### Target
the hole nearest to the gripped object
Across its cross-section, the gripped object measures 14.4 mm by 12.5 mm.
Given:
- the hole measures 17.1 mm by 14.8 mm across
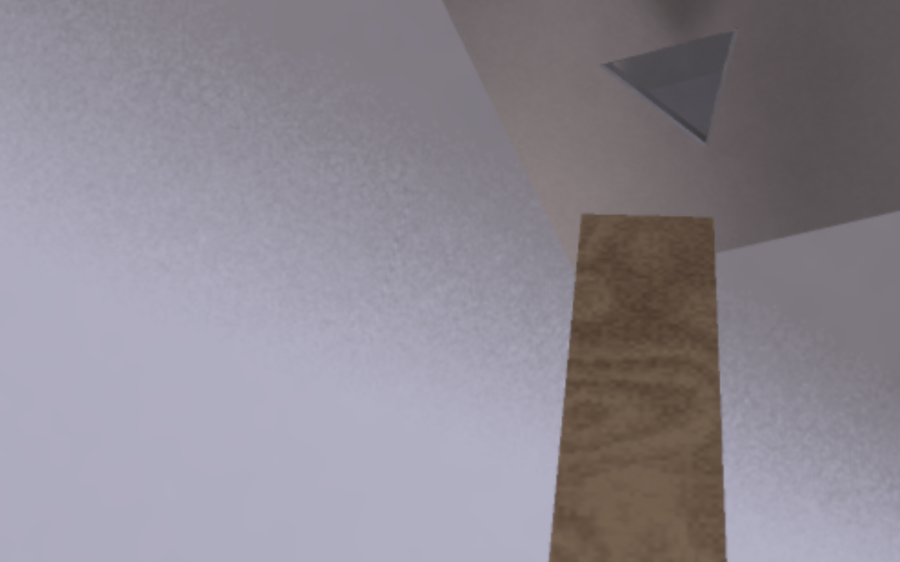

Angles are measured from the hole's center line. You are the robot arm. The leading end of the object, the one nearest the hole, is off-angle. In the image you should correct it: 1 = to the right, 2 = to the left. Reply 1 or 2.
1
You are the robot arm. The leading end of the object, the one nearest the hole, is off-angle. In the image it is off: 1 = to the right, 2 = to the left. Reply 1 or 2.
2
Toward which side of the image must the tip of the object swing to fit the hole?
Right
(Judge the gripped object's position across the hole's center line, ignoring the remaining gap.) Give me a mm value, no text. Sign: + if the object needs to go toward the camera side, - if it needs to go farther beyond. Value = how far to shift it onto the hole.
4.0
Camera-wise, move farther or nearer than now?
Nearer
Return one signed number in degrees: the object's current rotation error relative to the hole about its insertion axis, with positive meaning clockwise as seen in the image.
20
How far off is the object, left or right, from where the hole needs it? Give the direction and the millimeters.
2.4 mm left
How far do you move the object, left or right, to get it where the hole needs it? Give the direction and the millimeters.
2.4 mm right
